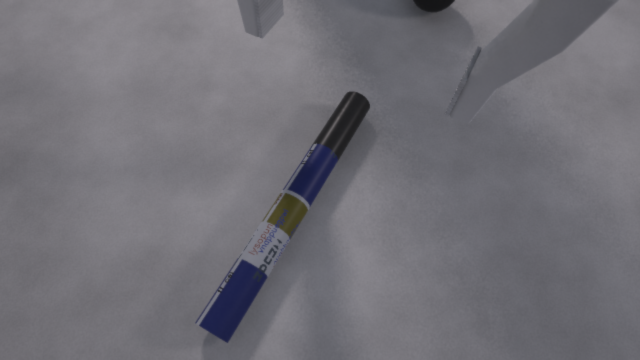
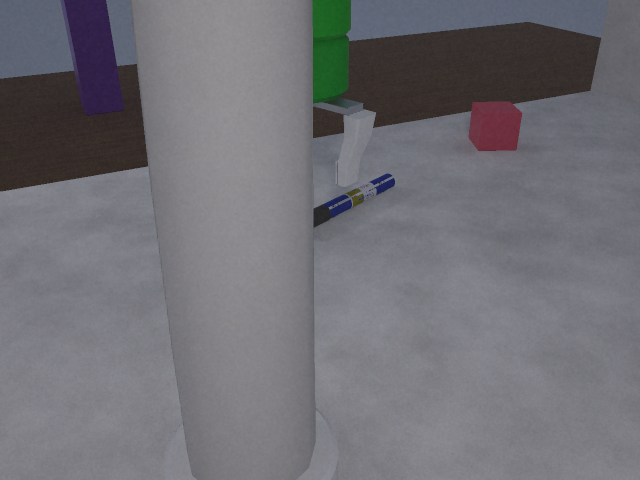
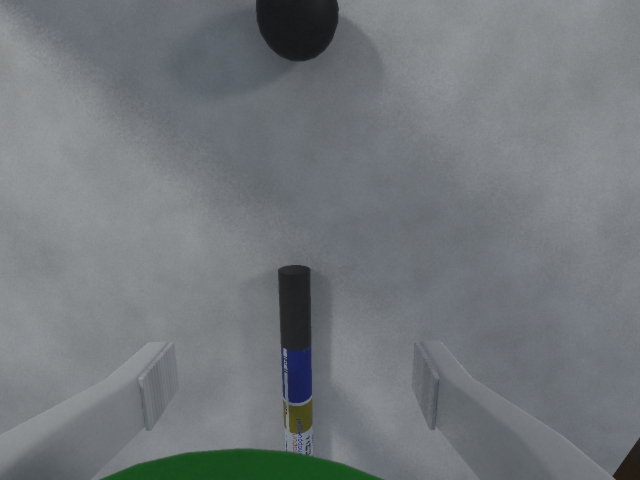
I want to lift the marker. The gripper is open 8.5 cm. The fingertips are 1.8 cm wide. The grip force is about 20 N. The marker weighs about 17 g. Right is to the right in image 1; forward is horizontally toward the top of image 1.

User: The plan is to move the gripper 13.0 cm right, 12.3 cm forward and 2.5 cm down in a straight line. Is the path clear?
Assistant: Yes
